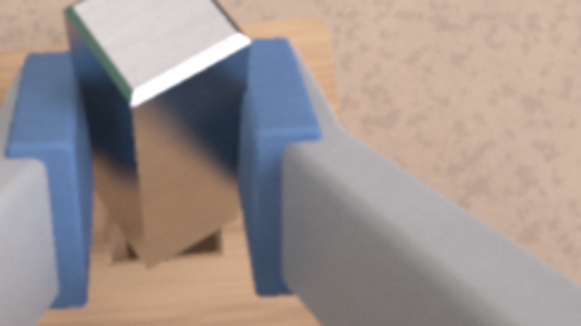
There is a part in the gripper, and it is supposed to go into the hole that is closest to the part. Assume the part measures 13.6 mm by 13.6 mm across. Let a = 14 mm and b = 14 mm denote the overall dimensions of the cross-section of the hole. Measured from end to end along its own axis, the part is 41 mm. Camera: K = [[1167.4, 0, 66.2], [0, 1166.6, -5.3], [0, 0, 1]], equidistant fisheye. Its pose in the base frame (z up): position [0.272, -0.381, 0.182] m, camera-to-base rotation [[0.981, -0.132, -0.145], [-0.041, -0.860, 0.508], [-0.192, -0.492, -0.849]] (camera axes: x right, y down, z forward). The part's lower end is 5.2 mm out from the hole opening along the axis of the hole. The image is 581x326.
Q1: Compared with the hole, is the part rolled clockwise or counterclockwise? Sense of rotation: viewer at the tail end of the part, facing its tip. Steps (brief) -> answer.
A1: Across its tip, its midline runs from x=125, y=228 to x=204, y=183
Matched to the hole, that would run from x=119, y=208 to x=212, y=203
So it's rolled about 29° counterclockwise
So: Counterclockwise
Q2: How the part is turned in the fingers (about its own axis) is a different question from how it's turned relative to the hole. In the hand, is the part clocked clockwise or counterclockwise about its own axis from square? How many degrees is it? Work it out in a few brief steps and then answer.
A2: Across its tip, its midline runs from x=125, y=228 to x=204, y=183
Square in the fingers, that would run from x=119, y=208 to x=212, y=203
So it's rolled about 29° counterclockwise
So: Counterclockwise, 29°
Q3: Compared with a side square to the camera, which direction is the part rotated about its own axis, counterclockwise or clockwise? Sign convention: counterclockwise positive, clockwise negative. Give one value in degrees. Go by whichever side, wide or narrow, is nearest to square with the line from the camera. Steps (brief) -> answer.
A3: Across its tip, its midline runs from x=125, y=228 to x=204, y=183
Square to the camera, that would run from x=119, y=208 to x=212, y=203
So it's rolled about 29° counterclockwise
So: +29
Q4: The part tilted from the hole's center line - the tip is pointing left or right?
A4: Left
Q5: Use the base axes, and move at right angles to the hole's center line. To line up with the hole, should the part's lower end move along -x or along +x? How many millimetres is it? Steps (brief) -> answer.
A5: Move right ≈ -0.6 mm, along [0.97, 0.24, 0.00]
Move to the far side ≈ 2.2 mm, along [-0.24, 0.97, 0.00]
x: -0.6 × 0.97 + 2.2 × -0.24 = -1.1 mm
So: -x, 1.1 mm
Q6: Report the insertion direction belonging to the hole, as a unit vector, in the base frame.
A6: [0.00, 0.00, -1.00]
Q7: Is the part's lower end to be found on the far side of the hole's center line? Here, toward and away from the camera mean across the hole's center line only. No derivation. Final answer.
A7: No
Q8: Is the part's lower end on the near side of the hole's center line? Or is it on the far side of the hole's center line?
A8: Near side
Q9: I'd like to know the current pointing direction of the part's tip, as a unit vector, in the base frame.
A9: [-0.10, -0.11, -0.99]
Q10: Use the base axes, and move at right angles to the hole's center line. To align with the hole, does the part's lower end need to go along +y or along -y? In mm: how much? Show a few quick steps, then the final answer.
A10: Move right ≈ -0.6 mm, along [0.97, 0.24, 0.00]
Move to the far side ≈ 2.2 mm, along [-0.24, 0.97, 0.00]
y: -0.6 × 0.24 + 2.2 × 0.97 = 2.0 mm
So: +y, 2.0 mm
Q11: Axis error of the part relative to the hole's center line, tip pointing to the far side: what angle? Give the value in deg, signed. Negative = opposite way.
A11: -5
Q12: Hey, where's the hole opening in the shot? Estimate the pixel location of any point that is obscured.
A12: x=160, y=206
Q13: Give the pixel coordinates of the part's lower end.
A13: x=165, y=206
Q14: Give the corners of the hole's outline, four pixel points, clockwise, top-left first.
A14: x=107, y=162, x=209, y=152, x=216, y=250, x=111, y=260
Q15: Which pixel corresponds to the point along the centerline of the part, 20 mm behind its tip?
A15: x=161, y=128
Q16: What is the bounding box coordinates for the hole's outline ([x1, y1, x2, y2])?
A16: [107, 152, 216, 260]
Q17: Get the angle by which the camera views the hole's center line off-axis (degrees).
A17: 21°
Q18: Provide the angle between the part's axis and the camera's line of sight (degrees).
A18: 26°
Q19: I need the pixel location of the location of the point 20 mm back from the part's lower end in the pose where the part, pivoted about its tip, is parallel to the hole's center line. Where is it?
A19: x=145, y=148
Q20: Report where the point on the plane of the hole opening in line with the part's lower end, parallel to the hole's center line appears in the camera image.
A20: x=170, y=219
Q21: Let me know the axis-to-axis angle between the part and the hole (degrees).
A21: 9°
